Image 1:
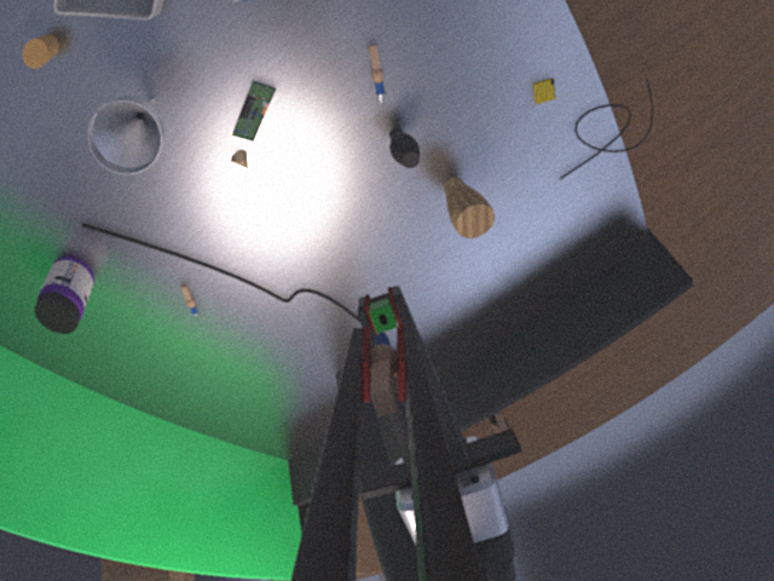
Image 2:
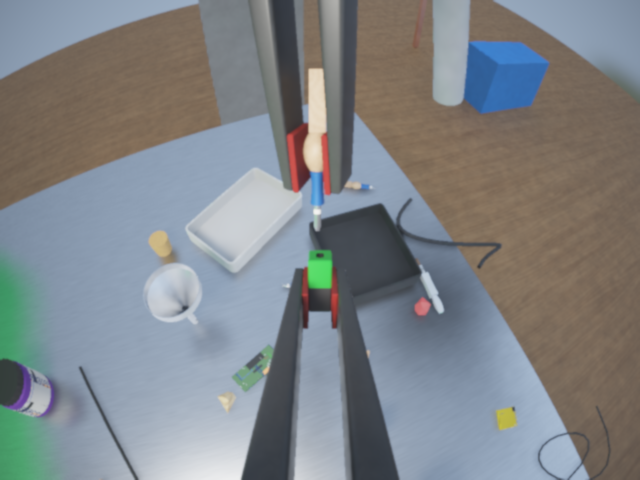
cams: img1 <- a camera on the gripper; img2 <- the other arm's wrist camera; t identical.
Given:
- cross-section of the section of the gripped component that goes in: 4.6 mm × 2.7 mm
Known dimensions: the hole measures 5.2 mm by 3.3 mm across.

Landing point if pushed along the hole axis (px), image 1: [383, 325]
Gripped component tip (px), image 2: [317, 230]
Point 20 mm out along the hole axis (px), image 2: [320, 208]

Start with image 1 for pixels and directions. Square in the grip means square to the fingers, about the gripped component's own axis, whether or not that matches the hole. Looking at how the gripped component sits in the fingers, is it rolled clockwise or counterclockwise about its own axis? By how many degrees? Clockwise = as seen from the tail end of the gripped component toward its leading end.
Hard to tell from this view: somewhere between 10° counterclockwise and 39° counterclockwise. A closer look or another angle would help.
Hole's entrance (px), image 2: [320, 255]

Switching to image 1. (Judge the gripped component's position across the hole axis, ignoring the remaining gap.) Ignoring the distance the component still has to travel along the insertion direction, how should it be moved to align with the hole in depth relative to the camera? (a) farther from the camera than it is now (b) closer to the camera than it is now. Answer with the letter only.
b

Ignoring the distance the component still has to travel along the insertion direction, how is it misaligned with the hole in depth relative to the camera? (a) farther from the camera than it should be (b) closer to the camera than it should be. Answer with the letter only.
a
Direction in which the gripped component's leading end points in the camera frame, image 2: [0.00, 0.93, 0.36]
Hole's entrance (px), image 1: [383, 319]
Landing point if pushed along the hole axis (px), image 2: [317, 257]
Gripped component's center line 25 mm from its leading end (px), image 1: [383, 356]

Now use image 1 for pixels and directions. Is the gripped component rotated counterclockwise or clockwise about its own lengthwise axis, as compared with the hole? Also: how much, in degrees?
Unclear from this view: probably between 22° clockwise and 6° counterclockwise. A closer look or another angle would help.
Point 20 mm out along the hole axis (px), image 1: [383, 334]
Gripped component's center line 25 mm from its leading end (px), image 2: [317, 166]
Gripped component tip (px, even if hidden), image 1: [383, 334]
